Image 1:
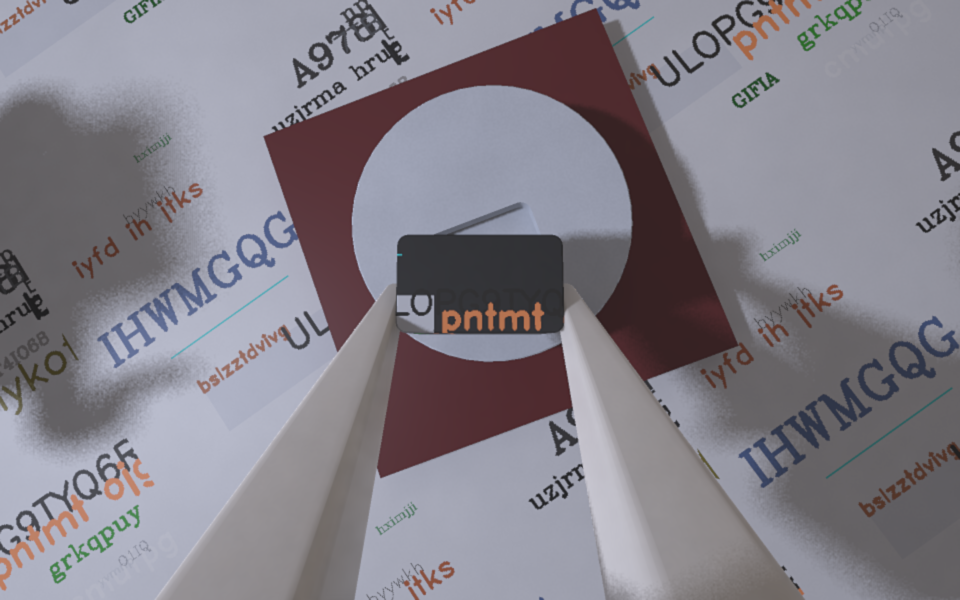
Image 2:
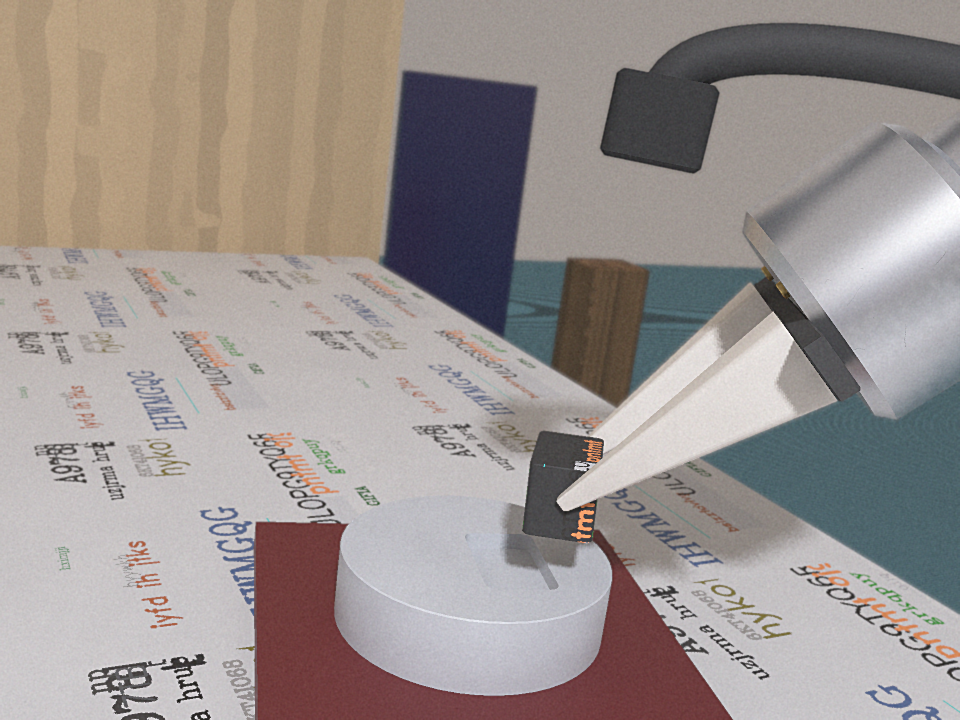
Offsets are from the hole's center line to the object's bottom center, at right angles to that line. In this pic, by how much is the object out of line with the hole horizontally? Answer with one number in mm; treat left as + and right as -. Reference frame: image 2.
-13 mm
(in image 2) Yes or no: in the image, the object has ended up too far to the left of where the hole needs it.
No
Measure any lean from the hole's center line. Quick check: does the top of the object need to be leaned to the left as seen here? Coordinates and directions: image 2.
No.
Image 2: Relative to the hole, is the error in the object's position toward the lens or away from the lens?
Toward the lens
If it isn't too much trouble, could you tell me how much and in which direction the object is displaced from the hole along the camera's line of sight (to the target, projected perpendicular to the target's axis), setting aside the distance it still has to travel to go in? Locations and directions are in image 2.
1 mm toward the camera
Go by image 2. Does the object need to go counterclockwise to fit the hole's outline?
Yes
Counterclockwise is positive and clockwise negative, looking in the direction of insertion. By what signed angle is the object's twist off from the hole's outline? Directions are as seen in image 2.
-20.5°
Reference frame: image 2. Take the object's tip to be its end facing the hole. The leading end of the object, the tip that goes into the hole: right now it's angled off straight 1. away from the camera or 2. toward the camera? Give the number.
2
